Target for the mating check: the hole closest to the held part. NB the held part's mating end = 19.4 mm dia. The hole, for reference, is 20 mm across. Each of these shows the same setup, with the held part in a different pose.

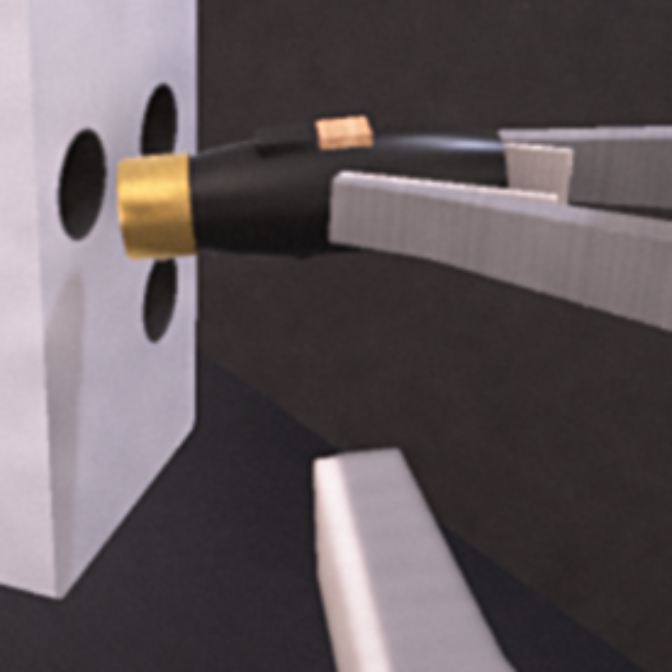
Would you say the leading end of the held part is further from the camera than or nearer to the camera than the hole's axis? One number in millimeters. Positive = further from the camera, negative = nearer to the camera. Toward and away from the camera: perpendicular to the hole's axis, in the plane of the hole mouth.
-2.5
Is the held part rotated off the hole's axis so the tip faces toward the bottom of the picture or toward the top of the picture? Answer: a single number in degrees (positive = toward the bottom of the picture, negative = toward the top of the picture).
12.4
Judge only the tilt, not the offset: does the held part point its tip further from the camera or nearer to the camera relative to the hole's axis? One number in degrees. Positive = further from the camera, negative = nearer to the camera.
-15.6
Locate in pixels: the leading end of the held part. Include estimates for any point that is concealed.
[124, 210]
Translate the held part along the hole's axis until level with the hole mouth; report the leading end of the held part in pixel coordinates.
[75, 204]

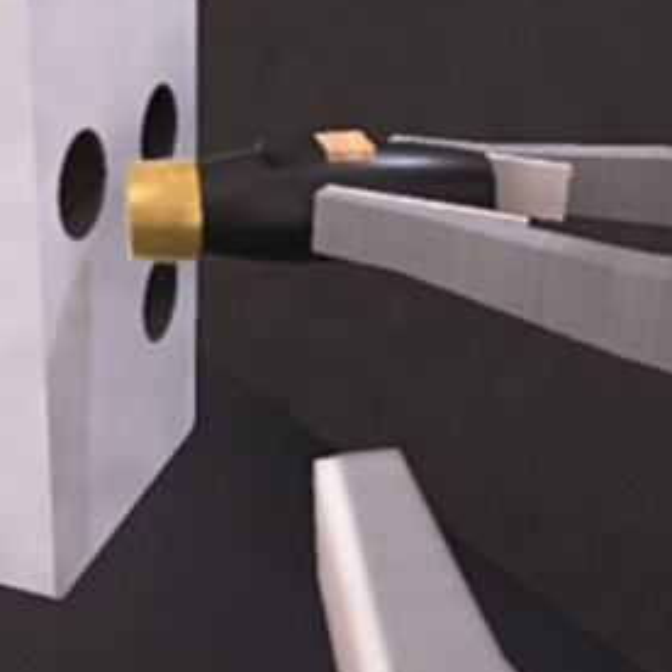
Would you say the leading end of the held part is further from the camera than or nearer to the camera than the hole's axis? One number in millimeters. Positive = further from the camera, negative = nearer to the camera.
0.4
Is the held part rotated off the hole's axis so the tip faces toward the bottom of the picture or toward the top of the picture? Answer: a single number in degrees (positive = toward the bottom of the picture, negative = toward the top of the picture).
10.2
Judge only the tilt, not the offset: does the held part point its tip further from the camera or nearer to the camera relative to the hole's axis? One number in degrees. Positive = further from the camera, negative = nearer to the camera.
-25.4
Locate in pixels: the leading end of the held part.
[127, 212]
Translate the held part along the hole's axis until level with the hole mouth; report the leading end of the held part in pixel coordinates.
[81, 206]

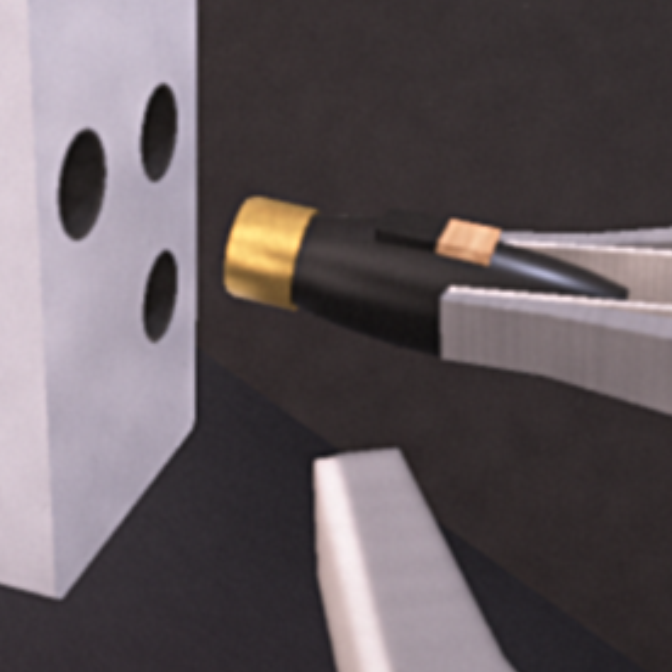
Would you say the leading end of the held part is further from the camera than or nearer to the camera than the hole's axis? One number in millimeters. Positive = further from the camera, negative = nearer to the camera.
10.1
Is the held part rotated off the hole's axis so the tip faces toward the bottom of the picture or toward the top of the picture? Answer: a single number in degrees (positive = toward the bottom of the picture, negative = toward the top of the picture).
-5.4
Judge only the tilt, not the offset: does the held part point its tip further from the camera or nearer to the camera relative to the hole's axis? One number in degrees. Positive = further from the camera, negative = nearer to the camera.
-1.4
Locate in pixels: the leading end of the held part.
[241, 245]
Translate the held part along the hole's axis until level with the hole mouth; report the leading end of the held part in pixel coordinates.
[99, 226]

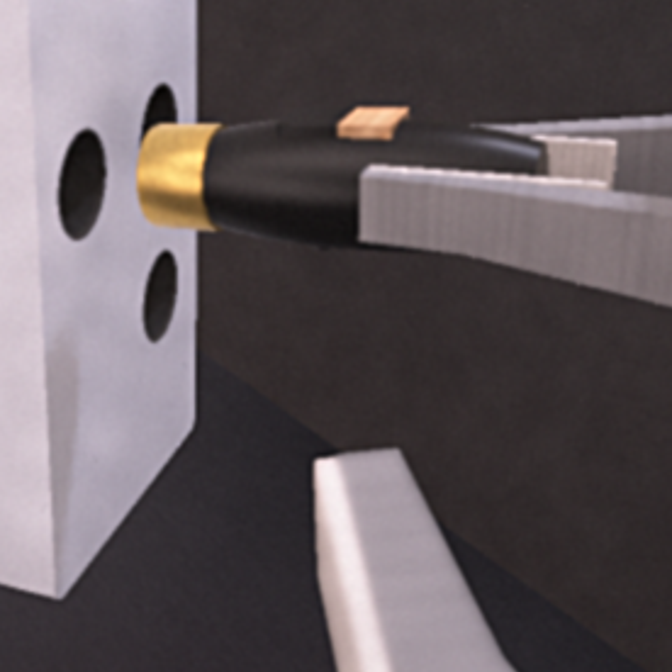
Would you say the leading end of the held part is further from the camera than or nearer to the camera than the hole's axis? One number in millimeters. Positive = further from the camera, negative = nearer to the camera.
-1.3
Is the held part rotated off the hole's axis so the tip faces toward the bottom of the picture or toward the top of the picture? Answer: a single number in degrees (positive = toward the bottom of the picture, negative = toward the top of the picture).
3.9
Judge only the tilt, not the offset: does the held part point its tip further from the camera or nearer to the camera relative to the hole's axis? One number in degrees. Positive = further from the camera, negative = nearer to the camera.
3.9
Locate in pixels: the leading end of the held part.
[157, 175]
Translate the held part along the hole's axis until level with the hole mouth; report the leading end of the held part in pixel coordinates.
[82, 166]

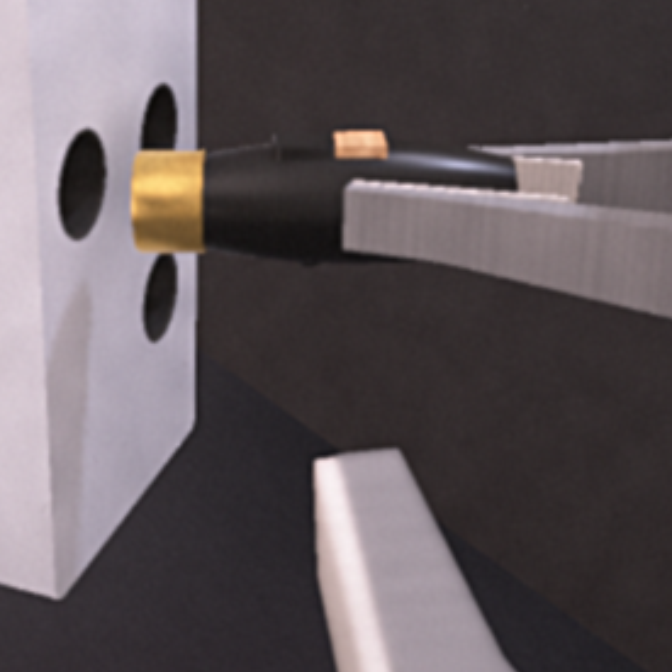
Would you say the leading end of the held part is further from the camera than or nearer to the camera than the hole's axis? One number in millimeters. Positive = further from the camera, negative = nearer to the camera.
0.8
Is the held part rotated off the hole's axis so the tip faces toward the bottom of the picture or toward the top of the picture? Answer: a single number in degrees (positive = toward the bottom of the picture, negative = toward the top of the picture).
7.0
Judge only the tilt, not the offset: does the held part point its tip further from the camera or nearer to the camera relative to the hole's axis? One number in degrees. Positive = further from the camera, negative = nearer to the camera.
-15.0
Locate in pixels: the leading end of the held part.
[137, 201]
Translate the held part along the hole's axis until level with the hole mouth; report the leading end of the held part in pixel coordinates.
[83, 195]

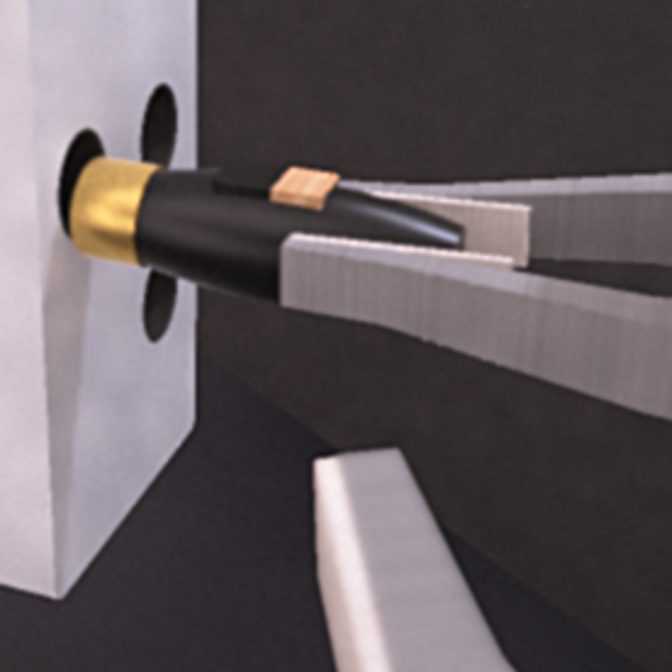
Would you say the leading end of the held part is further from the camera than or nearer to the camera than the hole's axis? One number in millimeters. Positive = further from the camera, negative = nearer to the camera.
-1.6
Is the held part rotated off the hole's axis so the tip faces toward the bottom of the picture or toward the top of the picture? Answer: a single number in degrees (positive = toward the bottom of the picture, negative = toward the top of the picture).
-2.8
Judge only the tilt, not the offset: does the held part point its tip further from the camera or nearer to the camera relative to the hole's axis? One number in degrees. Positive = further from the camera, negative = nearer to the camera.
-1.1
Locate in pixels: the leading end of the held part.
[91, 206]
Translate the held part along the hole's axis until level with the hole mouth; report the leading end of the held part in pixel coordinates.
[77, 204]

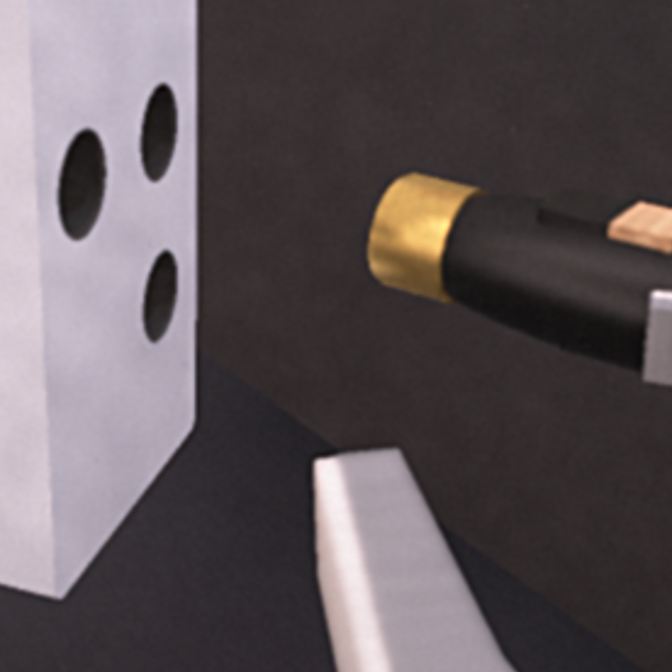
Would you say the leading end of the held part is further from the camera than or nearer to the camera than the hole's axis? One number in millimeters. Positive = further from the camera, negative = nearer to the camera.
-4.6
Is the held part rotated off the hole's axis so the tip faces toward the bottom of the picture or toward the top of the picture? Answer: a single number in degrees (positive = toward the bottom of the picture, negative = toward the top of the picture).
-7.2
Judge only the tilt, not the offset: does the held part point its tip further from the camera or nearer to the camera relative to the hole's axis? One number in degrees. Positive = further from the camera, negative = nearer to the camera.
15.9
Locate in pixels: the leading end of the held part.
[397, 228]
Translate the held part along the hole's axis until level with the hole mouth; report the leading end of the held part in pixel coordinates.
[72, 188]

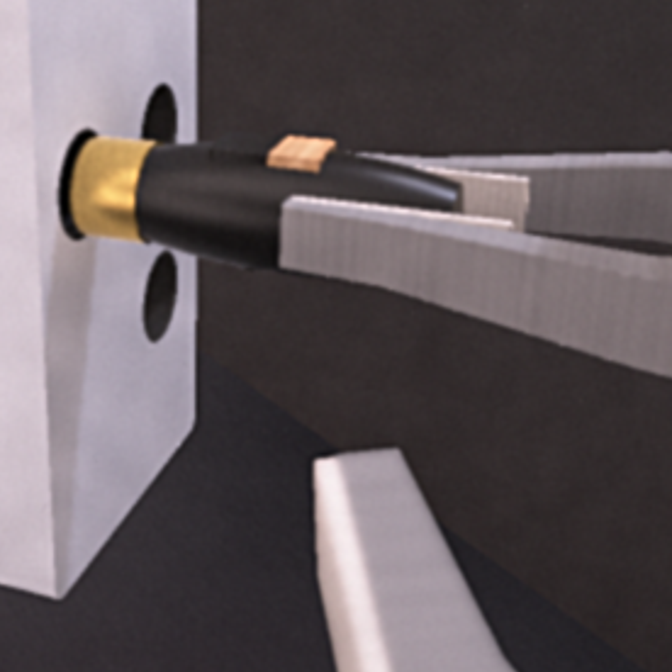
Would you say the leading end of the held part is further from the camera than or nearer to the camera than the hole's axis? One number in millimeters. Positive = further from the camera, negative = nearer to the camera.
0.0
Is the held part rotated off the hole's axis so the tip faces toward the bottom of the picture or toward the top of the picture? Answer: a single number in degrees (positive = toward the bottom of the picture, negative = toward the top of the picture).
0.0
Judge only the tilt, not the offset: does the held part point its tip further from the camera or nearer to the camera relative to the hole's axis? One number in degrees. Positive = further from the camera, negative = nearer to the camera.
0.0
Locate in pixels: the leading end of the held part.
[92, 185]
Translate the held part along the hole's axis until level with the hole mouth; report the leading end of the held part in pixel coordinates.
[83, 184]
